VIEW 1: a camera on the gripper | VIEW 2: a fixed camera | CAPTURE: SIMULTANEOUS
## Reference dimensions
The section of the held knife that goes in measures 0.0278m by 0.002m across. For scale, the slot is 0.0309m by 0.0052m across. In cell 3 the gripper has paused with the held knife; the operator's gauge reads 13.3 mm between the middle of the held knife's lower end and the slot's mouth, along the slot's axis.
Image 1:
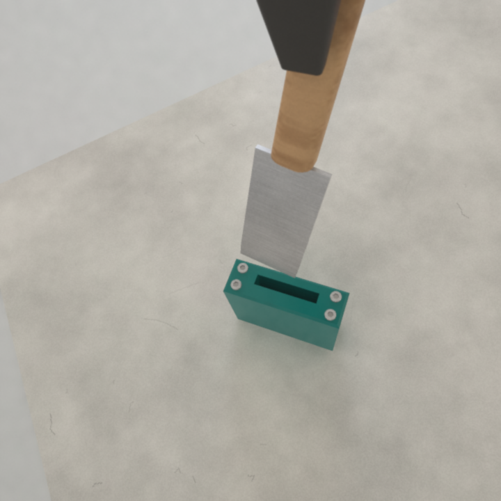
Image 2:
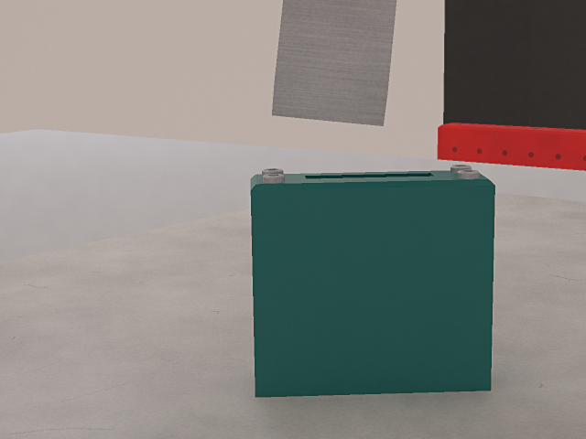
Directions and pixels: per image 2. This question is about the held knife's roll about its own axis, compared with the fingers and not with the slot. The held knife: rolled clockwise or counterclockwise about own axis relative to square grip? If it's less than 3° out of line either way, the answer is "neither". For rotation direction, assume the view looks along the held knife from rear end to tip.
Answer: clockwise
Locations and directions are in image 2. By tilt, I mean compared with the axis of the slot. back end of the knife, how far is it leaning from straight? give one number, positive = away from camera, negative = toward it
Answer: +17°
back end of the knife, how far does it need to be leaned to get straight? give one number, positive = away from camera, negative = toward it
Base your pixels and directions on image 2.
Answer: -17°
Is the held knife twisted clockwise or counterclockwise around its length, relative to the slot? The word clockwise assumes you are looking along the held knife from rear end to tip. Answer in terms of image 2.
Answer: clockwise
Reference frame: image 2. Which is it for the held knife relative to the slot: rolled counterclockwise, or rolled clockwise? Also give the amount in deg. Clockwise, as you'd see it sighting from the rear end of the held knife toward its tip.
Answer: clockwise, 5°
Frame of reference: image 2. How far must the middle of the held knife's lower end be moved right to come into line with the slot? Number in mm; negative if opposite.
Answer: 10.0
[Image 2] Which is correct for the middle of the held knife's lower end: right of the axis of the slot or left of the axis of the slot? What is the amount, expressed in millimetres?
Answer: left, 10.0 mm
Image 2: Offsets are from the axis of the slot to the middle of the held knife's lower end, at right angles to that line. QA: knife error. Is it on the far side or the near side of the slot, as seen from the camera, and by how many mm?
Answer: Far side, 3.1 mm
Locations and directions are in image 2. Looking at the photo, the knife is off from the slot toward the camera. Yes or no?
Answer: No
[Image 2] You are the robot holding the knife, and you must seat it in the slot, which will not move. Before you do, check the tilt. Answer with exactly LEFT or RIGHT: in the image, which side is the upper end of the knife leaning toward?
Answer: RIGHT
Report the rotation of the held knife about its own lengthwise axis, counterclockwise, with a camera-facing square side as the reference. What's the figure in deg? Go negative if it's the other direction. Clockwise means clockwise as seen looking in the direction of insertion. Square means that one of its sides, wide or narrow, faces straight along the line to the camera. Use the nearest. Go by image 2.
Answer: -1
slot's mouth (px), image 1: [286, 288]
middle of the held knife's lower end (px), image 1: [267, 264]
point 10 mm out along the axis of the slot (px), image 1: [285, 281]
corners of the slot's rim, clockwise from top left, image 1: [257, 274], [319, 293], [316, 303], [253, 284]
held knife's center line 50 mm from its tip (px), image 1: [287, 186]
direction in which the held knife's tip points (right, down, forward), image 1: [-0.11, 0.60, 0.80]
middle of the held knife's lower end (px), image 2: [327, 120]
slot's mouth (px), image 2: [369, 175]
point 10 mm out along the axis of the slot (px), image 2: [369, 134]
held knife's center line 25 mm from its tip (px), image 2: [337, 20]
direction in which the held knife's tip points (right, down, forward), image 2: [-0.10, 0.99, -0.10]
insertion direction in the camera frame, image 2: [0.01, 0.98, 0.19]
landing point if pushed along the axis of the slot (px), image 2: [328, 174]
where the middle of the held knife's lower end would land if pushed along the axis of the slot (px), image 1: [269, 275]
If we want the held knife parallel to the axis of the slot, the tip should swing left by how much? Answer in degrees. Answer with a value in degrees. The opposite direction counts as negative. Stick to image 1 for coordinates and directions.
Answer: -14
